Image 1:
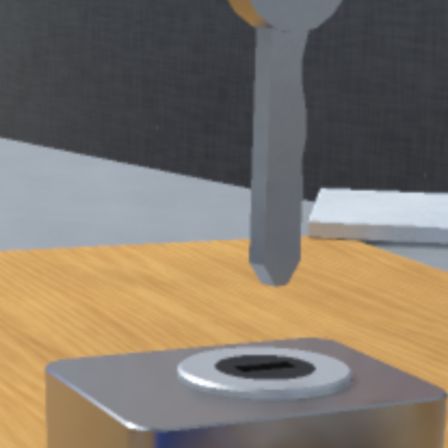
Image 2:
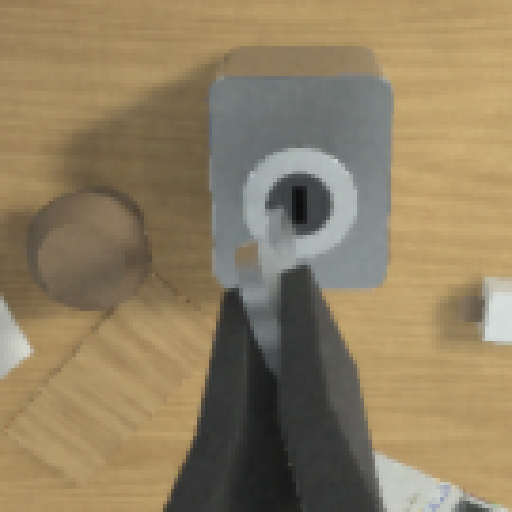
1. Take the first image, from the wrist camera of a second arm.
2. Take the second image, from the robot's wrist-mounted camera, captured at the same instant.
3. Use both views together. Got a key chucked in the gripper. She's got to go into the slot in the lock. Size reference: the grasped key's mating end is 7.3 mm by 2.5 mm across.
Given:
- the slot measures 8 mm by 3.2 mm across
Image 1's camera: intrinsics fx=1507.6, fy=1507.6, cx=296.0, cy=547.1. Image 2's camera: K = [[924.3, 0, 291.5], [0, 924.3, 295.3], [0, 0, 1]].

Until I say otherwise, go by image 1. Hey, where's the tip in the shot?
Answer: (274, 284)
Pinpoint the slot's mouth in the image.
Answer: (265, 367)
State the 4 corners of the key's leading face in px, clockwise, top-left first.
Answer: (261, 283), (272, 281), (287, 284), (276, 287)
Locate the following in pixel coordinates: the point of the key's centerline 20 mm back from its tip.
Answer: (280, 121)
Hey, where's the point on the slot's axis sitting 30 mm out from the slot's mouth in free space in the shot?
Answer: (271, 131)
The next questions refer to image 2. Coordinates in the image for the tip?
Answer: (283, 221)
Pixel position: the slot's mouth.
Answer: (299, 205)
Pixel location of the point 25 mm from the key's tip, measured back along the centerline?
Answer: (280, 271)
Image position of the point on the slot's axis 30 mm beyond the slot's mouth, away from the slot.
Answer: (300, 259)
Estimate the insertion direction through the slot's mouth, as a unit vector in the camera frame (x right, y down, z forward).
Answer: [0.00, -0.40, 0.92]
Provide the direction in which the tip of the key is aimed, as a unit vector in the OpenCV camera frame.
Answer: [0.01, -0.40, 0.92]
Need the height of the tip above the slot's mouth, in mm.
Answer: 11.5
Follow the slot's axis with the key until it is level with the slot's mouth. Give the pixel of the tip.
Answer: (284, 202)
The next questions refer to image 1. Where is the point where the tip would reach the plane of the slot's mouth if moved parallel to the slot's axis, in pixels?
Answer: (271, 373)
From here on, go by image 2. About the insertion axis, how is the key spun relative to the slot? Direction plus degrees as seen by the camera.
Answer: CCW 21°
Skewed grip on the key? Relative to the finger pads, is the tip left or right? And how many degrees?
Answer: 4 deg left
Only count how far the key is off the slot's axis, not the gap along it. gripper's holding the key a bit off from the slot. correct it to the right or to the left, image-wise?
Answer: to the right
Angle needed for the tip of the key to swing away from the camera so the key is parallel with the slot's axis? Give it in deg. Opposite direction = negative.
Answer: 0
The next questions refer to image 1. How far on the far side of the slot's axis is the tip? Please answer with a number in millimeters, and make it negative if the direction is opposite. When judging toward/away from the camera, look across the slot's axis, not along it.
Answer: -3.0
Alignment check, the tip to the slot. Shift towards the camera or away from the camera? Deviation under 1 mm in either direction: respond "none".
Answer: away
